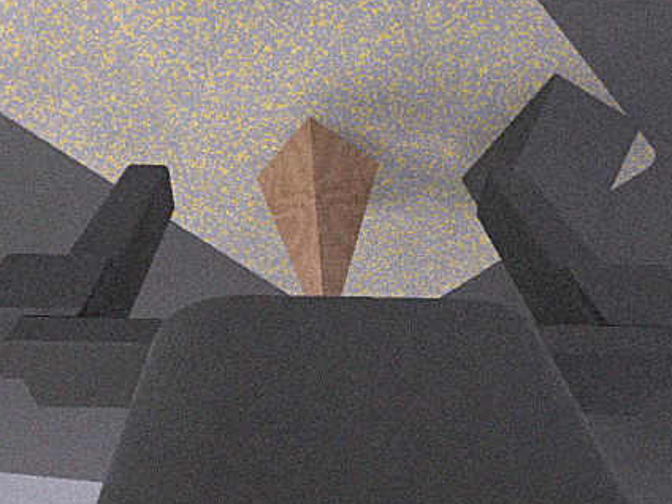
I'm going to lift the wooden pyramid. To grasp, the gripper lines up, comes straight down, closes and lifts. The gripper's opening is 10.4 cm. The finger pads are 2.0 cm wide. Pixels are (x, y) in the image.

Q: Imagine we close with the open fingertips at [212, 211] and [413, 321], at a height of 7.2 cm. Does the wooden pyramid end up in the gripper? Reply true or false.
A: true
